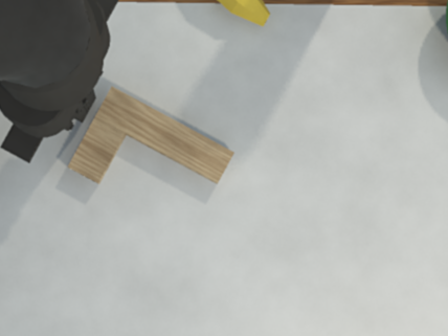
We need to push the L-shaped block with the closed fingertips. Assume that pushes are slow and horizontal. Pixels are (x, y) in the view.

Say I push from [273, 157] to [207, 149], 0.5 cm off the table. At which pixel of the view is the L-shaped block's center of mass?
[145, 140]

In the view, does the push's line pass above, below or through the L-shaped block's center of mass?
Through it

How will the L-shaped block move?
It slides along with almost no turn.
